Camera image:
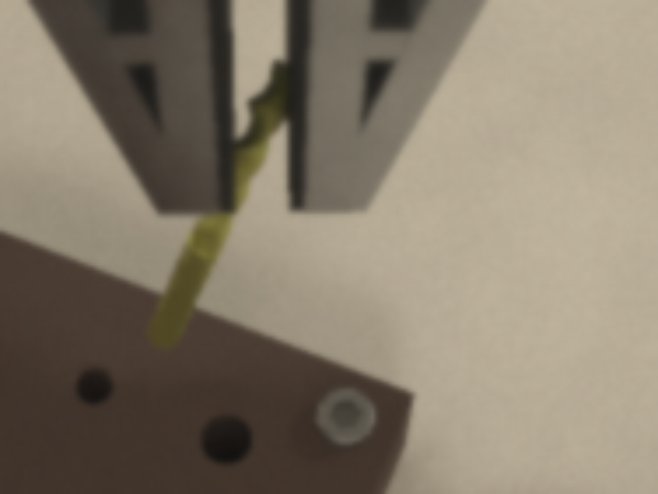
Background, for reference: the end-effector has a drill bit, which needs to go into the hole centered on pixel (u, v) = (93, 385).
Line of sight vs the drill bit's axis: 20 degrees
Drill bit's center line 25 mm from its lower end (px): (207, 238)
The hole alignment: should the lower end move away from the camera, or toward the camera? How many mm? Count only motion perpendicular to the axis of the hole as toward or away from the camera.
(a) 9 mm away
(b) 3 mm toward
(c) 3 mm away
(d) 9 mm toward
c
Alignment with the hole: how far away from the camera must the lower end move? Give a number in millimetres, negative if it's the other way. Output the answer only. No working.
3
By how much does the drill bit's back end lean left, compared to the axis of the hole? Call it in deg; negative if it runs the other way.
-11
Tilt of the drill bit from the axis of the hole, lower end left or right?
Left
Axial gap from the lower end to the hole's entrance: 17 mm
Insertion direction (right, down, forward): [0.00, 0.45, 0.89]
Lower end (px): (163, 334)
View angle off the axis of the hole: 21 degrees
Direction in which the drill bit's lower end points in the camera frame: [-0.20, 0.40, 0.90]
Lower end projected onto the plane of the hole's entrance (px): (171, 396)
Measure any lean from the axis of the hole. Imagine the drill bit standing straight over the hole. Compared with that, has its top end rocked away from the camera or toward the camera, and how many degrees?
Toward the camera, 5 degrees.
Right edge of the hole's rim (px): (111, 381)
